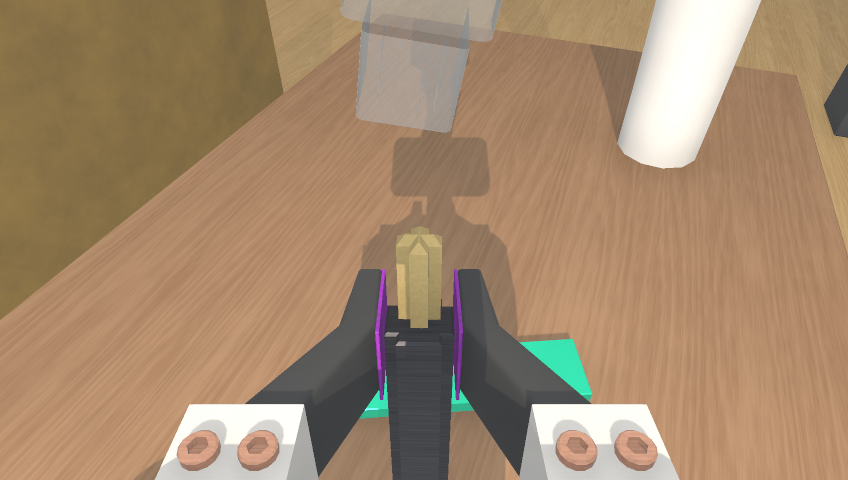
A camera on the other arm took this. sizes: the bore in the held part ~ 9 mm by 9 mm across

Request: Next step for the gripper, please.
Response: Swing the held part's back end 8° left and 13° away from the camera, pivoting on its leading end. Move the held part 1.9 mm right and 1.5 mm away from the camera. Then push it straight on.
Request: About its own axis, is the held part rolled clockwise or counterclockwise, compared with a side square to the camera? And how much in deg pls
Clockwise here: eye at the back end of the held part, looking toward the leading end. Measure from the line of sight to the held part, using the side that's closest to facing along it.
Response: Counterclockwise, 1°
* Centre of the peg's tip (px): [419, 234]
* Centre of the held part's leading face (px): [406, 100]
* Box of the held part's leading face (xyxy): [354, 70, 451, 134]
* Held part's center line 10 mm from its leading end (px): [414, 40]
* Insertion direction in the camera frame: [0.00, 0.82, 0.57]
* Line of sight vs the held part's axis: 57°
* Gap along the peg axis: 26.4 mm
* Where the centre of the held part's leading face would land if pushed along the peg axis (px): [408, 239]
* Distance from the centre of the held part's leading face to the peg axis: 2.5 mm
